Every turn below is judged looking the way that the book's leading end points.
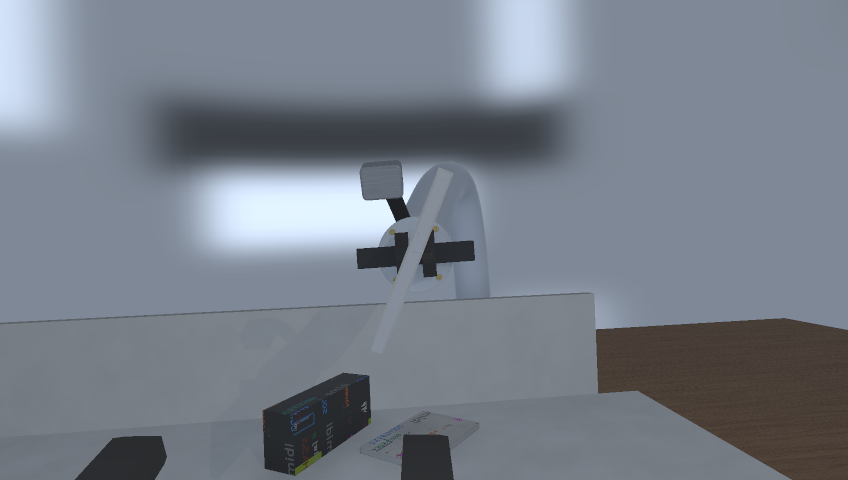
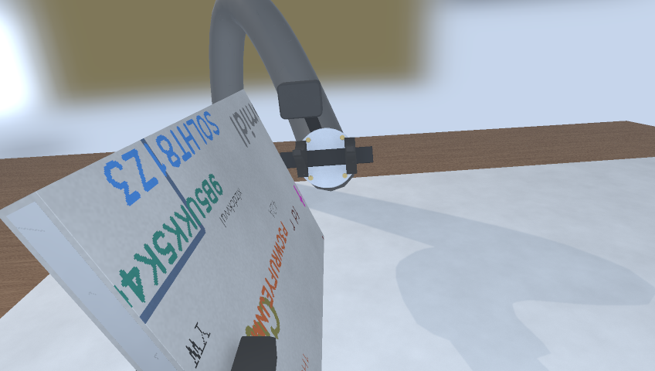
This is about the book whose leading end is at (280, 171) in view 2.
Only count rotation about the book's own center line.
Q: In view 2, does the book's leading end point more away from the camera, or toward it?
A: Away
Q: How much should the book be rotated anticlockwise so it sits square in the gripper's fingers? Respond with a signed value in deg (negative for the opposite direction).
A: -25
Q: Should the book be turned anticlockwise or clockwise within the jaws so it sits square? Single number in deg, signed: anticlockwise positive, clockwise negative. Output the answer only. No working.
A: -25
